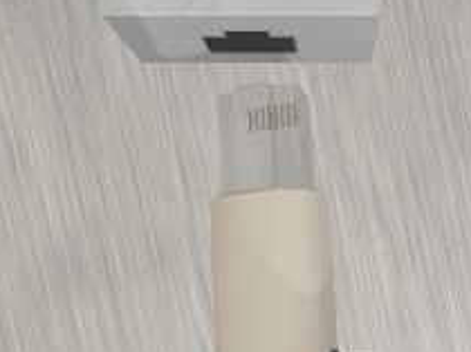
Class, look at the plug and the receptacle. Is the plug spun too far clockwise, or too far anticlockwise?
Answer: anticlockwise
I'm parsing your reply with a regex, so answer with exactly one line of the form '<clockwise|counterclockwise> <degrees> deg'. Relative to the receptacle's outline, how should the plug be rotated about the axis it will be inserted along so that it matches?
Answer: clockwise 15 deg
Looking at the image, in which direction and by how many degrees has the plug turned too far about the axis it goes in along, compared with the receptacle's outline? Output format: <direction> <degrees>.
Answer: counterclockwise 15
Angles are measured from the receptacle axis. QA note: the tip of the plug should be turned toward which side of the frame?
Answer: Right
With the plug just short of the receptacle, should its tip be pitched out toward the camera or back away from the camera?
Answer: Out toward the camera
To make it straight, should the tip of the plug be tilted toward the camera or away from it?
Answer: The tip should be tilted 6° toward the camera.
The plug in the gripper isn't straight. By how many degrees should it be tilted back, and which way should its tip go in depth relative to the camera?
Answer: 6°, tip toward the camera
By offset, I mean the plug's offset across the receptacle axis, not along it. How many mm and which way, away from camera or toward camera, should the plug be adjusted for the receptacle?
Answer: 3.3 mm toward the camera.
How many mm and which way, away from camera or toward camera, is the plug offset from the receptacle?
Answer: 3.3 mm away from the camera.
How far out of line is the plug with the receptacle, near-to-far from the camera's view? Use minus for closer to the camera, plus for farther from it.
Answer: +3.3 mm
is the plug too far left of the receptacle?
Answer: no
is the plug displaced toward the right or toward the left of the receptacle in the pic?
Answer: toward the right
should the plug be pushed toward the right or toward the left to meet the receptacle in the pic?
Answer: toward the left
